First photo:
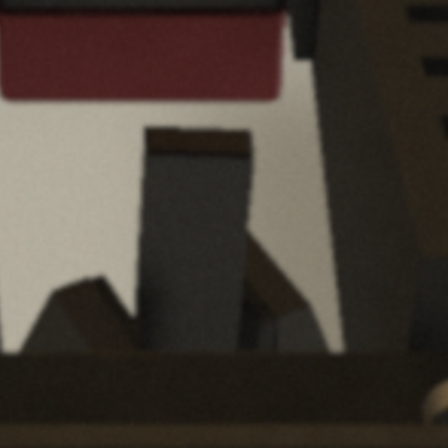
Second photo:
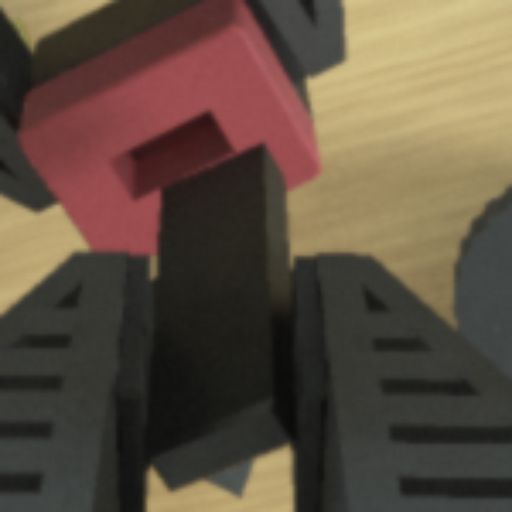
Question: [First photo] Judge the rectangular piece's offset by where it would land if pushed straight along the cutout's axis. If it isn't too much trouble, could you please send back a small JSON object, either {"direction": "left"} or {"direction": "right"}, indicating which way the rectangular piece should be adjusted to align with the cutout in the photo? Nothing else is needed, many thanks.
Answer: {"direction": "left"}
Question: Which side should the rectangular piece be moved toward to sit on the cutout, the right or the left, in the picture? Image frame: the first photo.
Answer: left
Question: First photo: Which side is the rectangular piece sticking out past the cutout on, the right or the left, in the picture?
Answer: right
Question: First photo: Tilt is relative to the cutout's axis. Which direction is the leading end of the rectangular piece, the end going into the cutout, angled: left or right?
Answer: right
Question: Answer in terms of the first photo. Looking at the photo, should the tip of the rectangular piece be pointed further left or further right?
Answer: It should be pointed further left.
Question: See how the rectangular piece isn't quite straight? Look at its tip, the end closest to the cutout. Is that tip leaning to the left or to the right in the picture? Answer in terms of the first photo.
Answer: Right
